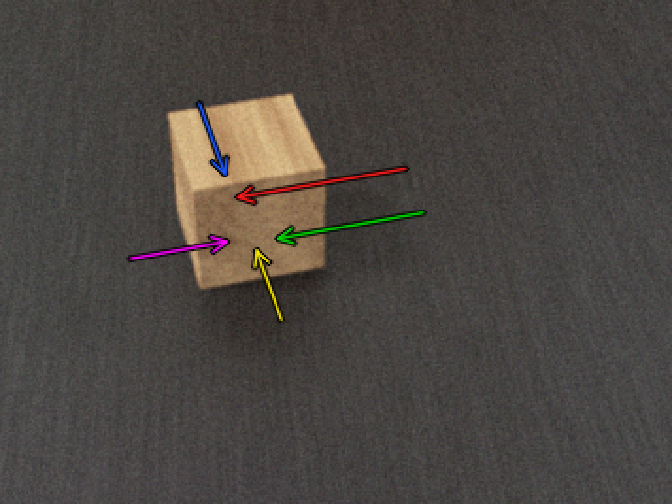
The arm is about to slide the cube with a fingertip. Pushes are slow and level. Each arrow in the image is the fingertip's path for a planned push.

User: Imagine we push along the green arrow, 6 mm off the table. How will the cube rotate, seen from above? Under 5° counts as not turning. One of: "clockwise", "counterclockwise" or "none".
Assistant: clockwise

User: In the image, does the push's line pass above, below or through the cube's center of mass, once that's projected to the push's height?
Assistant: Below it

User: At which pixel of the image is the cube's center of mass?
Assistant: (246, 190)

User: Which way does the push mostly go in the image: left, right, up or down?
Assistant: left

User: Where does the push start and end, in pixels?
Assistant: From (423, 212) to (278, 238)
